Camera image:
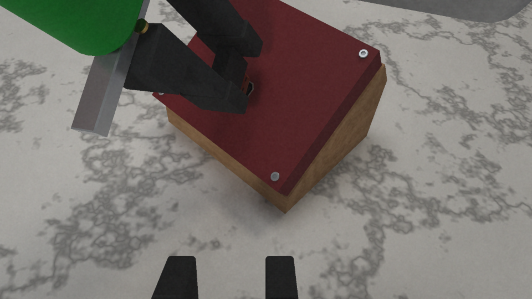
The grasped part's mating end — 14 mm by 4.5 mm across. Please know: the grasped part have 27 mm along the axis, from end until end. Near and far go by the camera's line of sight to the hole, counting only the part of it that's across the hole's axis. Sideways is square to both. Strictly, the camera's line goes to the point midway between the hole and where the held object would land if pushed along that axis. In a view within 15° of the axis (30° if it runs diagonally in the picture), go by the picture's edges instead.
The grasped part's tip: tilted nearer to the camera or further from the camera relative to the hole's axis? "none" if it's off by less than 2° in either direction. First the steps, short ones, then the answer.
If it were straight, the grasped part would be seen about 32° from end-on
It's seen about 37° from end-on
Its rear end leans 37 - 32 = 5° further from the camera, so its tip points nearer to the camera
=> nearer
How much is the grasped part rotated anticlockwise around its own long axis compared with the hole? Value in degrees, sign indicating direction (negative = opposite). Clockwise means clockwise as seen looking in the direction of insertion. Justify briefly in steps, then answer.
Across its tip, its midline runs from [240, 99] to [247, 75]
Matched to the hole, that would run from [236, 98] to [251, 77]
So it's rolled about 25° anticlockwise
=> 25
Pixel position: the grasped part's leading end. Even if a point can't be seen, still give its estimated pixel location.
[244, 87]
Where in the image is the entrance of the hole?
[243, 94]
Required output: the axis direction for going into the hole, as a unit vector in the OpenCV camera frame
[0.34, 0.23, 0.91]
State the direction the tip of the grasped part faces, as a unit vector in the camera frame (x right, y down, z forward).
[0.38, 0.29, 0.88]
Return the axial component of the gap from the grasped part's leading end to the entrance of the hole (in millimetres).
2.2 mm
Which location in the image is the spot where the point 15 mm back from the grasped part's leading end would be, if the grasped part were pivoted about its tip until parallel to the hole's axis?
[232, 76]
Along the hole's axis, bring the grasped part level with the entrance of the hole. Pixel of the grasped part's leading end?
[245, 89]
